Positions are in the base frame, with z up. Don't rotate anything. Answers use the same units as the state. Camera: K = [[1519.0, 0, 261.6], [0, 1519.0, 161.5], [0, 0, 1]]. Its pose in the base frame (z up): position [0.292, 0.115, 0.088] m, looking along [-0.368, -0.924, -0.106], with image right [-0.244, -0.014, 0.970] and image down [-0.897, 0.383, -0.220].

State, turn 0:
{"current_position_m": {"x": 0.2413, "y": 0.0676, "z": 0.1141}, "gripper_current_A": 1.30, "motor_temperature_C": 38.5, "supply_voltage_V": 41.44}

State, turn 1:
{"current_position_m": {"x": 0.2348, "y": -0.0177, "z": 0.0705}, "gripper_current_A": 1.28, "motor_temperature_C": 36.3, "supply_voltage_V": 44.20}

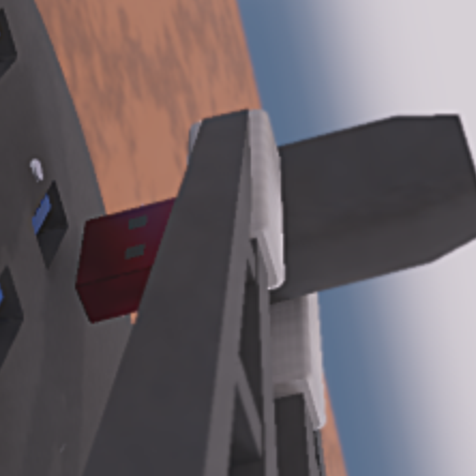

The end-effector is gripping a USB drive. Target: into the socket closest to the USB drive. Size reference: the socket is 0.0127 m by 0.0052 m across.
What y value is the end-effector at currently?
-0.0177 m
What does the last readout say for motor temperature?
36.3 C
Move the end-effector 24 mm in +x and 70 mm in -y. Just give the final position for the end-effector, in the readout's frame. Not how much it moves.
{"x": 0.2588, "y": -0.0877, "z": 0.0705}
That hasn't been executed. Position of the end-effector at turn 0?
{"x": 0.2413, "y": 0.0676, "z": 0.1141}
